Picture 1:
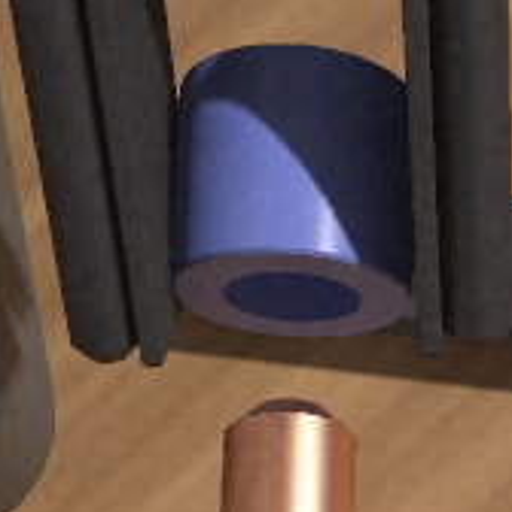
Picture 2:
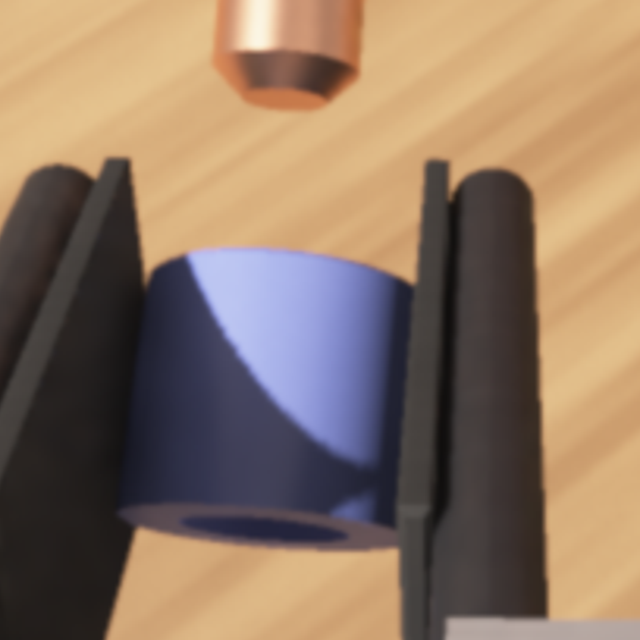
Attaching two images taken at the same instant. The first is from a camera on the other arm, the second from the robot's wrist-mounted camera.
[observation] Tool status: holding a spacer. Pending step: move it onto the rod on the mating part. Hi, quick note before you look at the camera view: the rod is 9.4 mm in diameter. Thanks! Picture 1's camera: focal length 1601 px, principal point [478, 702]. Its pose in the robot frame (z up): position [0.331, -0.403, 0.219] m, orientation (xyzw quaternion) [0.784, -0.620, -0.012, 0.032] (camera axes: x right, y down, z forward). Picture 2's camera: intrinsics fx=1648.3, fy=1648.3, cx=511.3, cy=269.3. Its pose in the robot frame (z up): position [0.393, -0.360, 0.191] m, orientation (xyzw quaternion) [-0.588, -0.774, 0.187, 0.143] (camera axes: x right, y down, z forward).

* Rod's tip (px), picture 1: [290, 414]
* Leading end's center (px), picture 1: [292, 298]
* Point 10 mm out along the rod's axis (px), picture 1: [294, 288]
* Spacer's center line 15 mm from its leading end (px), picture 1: [299, 111]
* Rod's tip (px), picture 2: [284, 100]
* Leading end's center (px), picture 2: [291, 290]
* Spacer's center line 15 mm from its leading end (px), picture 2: [265, 521]
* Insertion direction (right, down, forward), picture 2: [0.04, -0.99, 0.16]
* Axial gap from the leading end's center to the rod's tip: 12 mm
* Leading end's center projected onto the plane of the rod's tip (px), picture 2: [303, 118]
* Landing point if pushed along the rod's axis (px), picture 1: [287, 438]
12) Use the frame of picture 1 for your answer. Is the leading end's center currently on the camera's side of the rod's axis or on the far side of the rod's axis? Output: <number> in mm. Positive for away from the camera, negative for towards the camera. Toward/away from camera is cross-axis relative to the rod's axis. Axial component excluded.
4
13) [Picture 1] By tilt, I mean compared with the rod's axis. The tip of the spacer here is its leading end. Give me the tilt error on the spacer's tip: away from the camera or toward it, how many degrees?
Away from the camera, 8°
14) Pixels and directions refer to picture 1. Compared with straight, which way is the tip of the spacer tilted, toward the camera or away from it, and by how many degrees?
Away from the camera, 8°
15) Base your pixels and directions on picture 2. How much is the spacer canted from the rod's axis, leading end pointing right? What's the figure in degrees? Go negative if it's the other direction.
3
